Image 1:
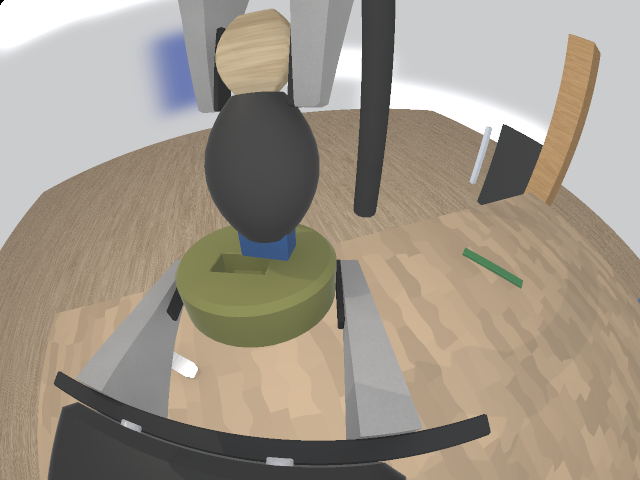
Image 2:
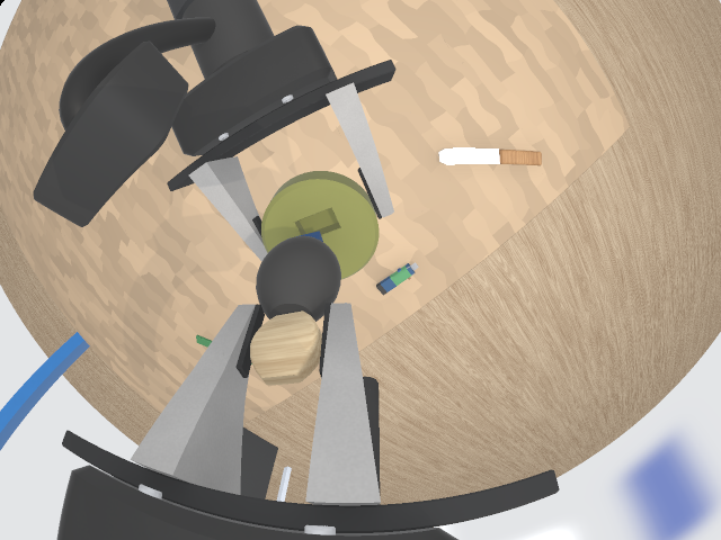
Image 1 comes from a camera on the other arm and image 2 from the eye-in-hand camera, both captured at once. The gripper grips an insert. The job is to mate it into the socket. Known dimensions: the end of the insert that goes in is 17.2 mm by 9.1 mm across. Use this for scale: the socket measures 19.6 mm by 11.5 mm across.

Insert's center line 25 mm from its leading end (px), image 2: (299, 272)
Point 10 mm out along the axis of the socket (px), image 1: (236, 236)
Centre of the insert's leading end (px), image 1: (269, 251)
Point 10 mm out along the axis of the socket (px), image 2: (315, 235)

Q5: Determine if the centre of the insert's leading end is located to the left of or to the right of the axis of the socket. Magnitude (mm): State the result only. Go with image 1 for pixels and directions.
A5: Right, 10 mm

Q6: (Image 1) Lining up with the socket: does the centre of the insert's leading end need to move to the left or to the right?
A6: Left
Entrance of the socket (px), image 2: (317, 225)
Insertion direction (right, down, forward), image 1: [0.00, 0.87, 0.49]
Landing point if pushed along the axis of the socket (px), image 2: (306, 241)

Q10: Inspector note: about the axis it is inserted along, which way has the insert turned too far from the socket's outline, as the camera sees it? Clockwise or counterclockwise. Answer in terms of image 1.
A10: clockwise

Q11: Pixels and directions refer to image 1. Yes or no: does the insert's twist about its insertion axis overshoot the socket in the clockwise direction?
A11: Yes

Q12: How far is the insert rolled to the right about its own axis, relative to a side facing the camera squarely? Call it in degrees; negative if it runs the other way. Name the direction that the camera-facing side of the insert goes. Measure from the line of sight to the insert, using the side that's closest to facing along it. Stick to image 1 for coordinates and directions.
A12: -24

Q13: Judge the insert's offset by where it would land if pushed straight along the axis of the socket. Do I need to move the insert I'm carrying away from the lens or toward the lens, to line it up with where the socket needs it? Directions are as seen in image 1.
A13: I need to move it toward the lens.

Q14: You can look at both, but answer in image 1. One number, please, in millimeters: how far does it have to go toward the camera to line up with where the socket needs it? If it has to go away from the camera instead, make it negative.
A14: +2 mm
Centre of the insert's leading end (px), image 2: (306, 242)

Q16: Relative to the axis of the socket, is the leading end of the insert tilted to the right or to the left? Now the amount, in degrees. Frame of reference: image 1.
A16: 0°

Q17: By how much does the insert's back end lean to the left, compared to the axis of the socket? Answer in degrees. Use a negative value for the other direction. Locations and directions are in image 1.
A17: 0
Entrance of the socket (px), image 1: (241, 262)
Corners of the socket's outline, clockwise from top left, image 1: (221, 252), (272, 254), (264, 274), (209, 270)
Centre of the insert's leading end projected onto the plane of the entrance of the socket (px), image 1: (269, 254)

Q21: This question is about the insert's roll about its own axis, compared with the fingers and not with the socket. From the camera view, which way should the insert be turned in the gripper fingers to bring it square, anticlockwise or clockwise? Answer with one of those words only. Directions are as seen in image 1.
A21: clockwise

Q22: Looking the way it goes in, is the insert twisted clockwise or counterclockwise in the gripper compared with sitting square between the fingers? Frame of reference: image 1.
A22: It's twisted counterclockwise in the gripper.

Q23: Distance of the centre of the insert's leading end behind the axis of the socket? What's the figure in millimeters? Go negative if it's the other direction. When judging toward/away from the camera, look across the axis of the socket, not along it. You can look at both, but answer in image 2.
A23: +10

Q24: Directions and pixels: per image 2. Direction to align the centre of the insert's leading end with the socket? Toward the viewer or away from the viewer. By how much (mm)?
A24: Toward, 10 mm
